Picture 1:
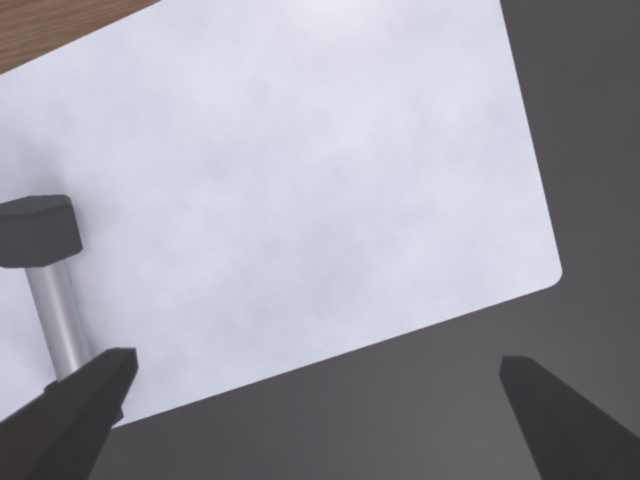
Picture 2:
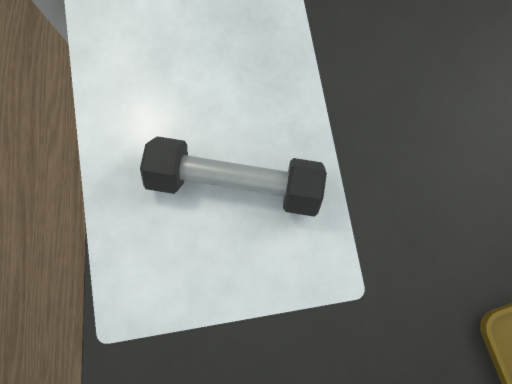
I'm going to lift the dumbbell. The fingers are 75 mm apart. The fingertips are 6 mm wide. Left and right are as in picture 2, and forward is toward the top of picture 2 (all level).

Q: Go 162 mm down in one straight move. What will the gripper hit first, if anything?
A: Nothing
